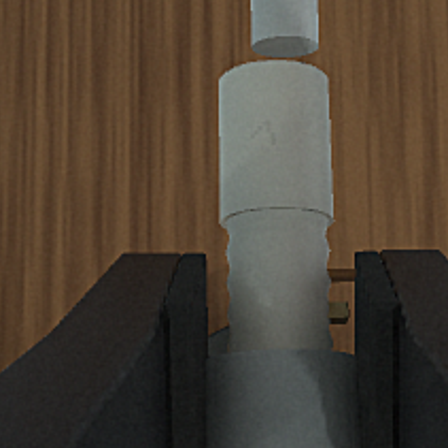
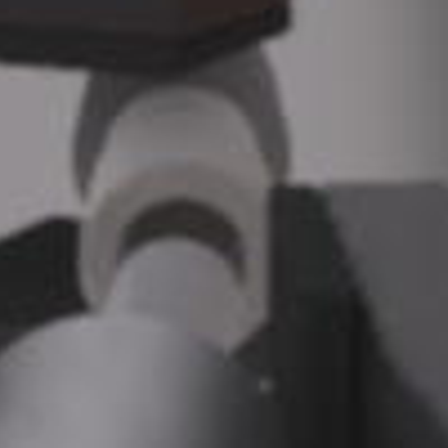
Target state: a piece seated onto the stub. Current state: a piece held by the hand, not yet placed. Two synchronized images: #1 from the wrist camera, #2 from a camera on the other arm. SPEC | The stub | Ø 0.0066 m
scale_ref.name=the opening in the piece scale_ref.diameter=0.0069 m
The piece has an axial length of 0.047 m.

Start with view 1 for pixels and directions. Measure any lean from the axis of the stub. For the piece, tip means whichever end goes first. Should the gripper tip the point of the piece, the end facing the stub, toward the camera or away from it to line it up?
Toward the camera
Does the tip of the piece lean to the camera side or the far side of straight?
It leans to the far side, by 5°.
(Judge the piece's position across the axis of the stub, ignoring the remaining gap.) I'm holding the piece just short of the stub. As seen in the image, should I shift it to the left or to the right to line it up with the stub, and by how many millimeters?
To the right, 1.2 mm
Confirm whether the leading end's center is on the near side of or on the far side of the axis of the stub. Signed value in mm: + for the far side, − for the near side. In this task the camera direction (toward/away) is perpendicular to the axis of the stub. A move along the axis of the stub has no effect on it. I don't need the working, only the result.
0.0
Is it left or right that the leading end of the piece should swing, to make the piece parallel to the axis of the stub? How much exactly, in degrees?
0°
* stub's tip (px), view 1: x=285, y=47
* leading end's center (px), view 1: x=273, y=79
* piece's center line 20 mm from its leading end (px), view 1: x=278, y=281
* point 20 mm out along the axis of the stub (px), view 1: x=289, y=248
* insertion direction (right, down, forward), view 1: [-0.02, -0.97, 0.23]
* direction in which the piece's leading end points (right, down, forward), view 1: [-0.02, -0.95, 0.31]
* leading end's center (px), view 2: x=181, y=262
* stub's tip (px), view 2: x=176, y=302
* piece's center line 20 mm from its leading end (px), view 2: x=181, y=181
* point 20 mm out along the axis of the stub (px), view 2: x=203, y=211
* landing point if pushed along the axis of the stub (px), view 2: x=176, y=278
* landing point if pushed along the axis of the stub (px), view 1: x=272, y=47
